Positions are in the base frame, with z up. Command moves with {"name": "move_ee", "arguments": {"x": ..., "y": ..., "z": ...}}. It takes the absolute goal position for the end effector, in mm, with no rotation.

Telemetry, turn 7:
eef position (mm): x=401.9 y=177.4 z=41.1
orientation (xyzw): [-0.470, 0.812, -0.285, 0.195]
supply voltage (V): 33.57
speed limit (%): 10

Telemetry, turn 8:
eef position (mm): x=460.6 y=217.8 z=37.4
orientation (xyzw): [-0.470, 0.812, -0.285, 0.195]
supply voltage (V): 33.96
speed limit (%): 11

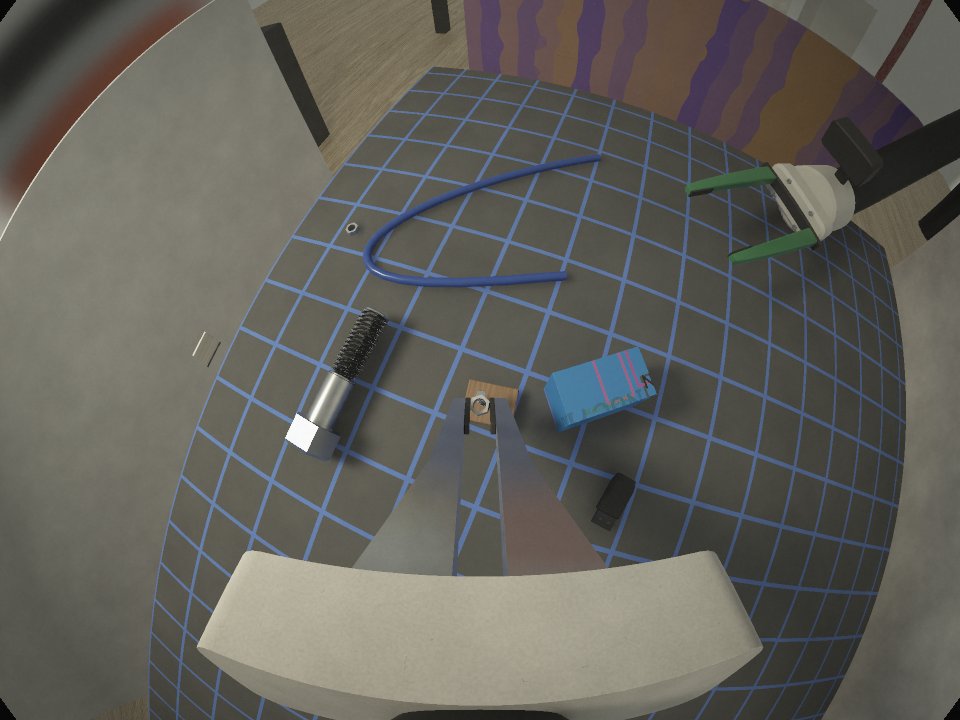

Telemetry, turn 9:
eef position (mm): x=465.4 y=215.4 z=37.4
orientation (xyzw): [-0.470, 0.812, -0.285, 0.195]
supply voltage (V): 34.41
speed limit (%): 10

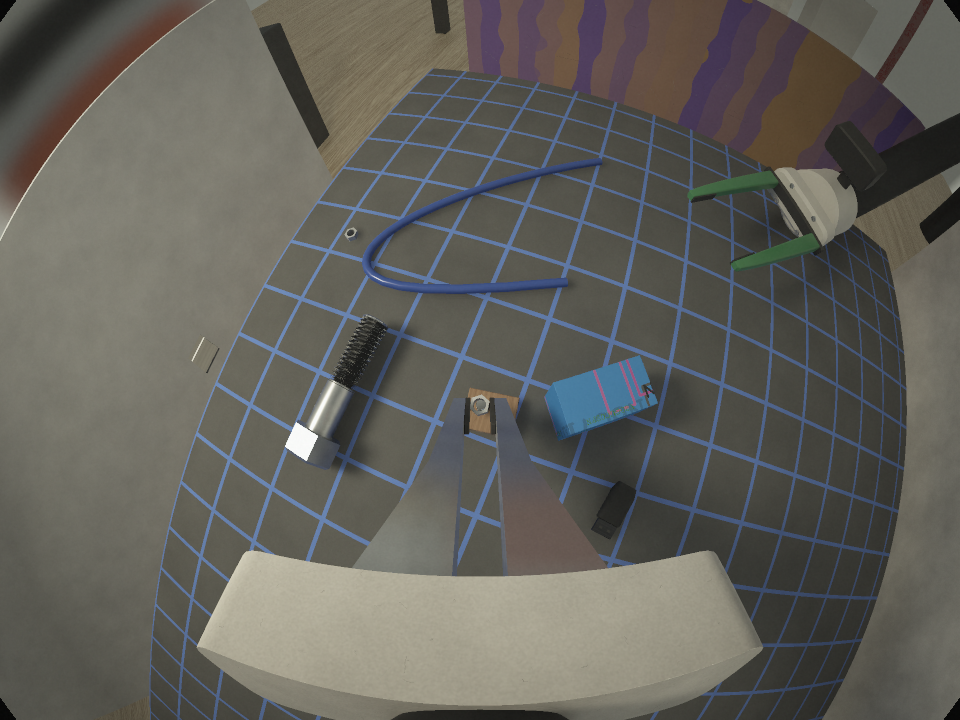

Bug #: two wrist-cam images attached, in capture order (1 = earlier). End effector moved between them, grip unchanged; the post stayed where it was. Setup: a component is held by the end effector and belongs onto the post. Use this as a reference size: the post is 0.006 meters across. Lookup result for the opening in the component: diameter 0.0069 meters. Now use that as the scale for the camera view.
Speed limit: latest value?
10%
